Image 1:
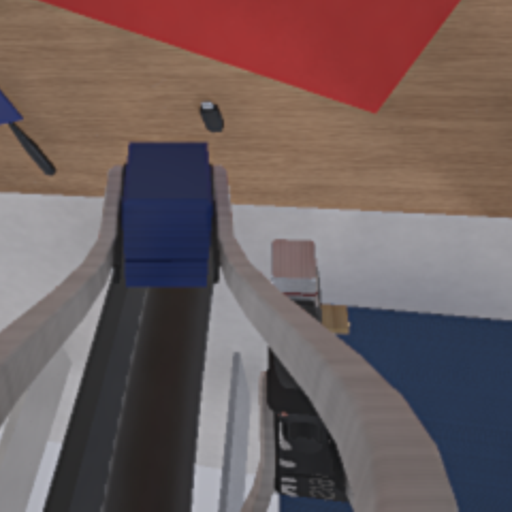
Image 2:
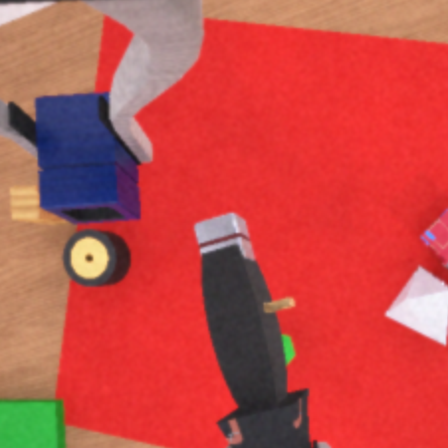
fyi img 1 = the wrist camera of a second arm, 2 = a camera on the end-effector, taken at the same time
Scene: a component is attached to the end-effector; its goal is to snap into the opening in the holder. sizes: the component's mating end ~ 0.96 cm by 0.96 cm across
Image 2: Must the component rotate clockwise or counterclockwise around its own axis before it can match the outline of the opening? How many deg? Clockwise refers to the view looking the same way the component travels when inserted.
Clockwise, 9.8°

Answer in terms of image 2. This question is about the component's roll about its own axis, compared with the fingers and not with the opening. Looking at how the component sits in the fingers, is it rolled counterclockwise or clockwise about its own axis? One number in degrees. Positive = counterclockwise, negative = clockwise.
11.5

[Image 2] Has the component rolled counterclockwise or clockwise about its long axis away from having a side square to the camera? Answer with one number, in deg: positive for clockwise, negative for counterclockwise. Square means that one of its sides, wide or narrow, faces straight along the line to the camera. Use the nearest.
-15.0

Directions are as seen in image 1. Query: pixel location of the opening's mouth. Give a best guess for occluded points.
(166, 252)

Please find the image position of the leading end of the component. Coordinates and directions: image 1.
(293, 258)

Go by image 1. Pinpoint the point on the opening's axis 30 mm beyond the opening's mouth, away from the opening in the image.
(165, 335)

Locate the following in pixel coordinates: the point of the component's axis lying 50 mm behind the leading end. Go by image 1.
(302, 380)

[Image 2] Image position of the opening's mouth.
(94, 214)

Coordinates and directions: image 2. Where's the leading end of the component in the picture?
(219, 221)

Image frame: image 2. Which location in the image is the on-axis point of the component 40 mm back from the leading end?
(264, 397)

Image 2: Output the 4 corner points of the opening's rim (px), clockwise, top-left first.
(58, 210), (109, 206), (126, 218), (80, 221)

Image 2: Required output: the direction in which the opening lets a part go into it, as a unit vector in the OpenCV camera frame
[-0.08, -0.99, 0.07]

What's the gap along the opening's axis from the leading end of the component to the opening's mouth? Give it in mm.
3.5 mm

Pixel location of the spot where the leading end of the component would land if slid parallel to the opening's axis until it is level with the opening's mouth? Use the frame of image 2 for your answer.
(218, 206)

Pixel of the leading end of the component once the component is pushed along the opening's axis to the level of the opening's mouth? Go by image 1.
(295, 247)
